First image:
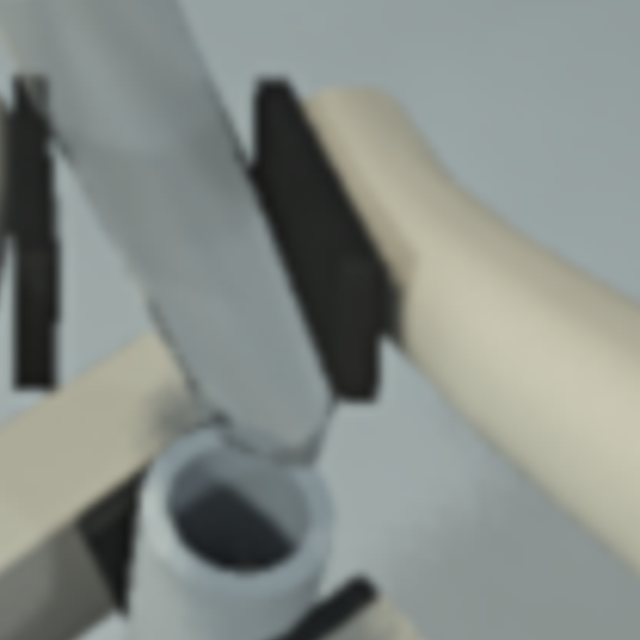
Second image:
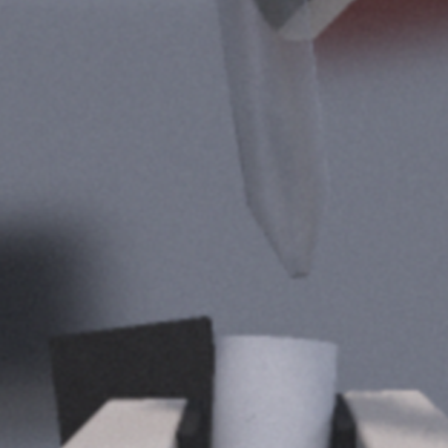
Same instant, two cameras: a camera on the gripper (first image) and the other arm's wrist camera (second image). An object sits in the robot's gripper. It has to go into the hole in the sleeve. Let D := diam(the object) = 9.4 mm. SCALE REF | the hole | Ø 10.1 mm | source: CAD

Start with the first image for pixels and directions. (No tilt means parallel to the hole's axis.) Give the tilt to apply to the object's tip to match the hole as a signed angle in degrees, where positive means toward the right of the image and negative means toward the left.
-20.3°
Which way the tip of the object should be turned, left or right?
It should be turned to the left.
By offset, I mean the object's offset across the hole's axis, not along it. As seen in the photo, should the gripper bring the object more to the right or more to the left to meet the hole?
It should bring it more to the left.
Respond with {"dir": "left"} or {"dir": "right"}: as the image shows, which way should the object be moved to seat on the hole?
{"dir": "left"}
